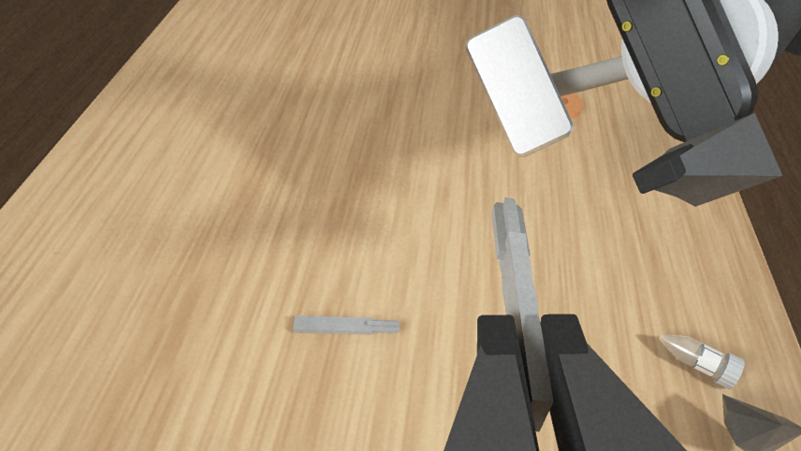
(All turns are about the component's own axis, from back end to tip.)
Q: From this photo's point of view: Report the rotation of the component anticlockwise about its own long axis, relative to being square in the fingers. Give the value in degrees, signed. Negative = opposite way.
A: -10.5

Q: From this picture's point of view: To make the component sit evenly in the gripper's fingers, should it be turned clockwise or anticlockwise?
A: Anticlockwise
